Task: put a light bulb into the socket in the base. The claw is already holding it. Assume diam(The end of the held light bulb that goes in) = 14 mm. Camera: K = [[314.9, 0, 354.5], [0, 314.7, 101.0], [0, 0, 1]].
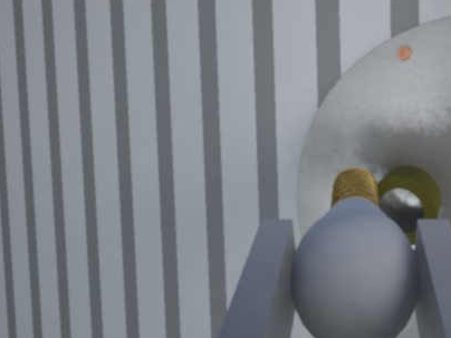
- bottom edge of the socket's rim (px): [400, 233]
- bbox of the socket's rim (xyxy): [379, 188, 423, 233]
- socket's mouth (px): [400, 211]
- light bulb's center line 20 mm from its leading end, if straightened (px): [327, 207]
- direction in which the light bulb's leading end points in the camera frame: [0.00, -0.39, 0.92]

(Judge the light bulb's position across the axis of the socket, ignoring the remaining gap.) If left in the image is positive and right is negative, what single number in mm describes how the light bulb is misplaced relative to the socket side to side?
+12.4 mm
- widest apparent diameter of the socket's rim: 47 px
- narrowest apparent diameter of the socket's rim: 41 px
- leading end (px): [354, 184]
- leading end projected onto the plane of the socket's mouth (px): [365, 176]

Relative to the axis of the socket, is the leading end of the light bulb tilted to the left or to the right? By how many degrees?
19.1° left

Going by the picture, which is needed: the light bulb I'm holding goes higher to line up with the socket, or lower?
lower

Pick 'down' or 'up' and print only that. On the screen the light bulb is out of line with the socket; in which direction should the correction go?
down

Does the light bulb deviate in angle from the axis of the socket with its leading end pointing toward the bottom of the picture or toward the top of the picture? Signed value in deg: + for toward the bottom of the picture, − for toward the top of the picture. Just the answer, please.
-20.6

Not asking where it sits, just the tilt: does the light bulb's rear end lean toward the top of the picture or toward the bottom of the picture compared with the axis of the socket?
down
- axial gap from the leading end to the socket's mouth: 9.8 mm
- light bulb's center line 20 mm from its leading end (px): [354, 235]
